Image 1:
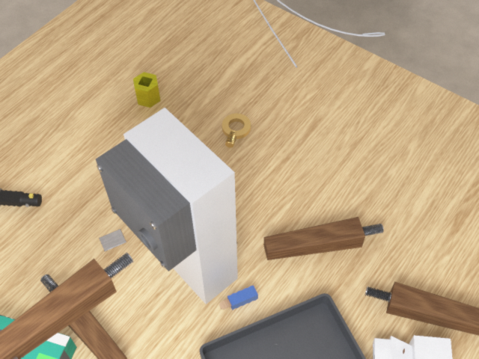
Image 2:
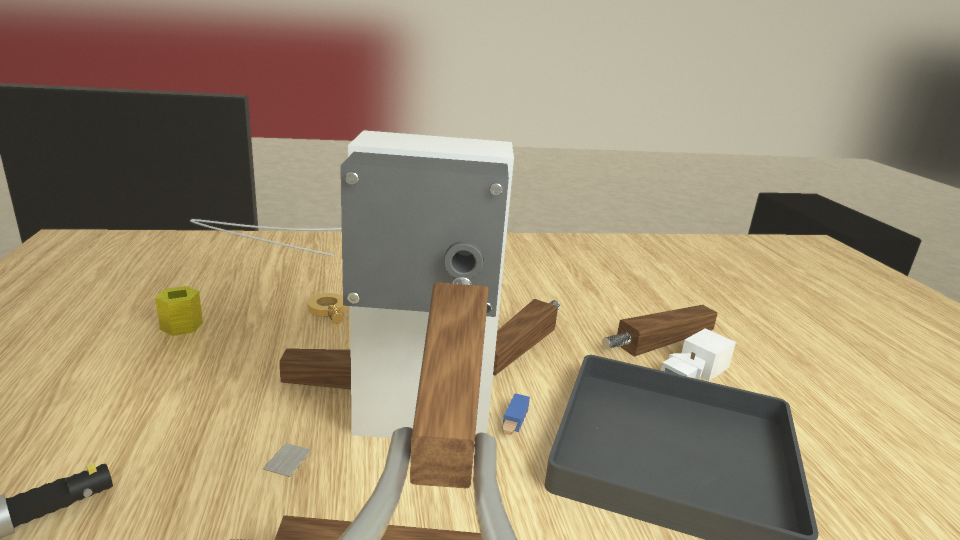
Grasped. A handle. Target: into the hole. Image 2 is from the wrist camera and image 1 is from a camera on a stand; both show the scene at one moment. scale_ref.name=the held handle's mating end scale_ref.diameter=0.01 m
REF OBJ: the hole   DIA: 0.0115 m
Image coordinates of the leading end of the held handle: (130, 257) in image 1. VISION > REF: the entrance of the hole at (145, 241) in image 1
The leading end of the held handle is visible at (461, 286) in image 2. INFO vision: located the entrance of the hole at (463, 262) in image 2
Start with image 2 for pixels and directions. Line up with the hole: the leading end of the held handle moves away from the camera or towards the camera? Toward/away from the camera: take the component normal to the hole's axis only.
Towards
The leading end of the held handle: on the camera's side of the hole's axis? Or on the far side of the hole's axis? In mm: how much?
Far side, 5.4 mm
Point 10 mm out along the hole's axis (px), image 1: (134, 249)
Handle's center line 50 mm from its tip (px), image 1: (74, 297)
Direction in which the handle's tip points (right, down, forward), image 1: [0.75, -0.55, 0.36]
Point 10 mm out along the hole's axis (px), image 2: (462, 270)
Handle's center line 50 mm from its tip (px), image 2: (455, 341)
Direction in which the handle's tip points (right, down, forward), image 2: [0.02, -0.40, 0.92]
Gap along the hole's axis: 15.6 mm
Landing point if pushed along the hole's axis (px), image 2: (463, 272)
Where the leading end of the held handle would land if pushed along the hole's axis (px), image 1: (146, 245)
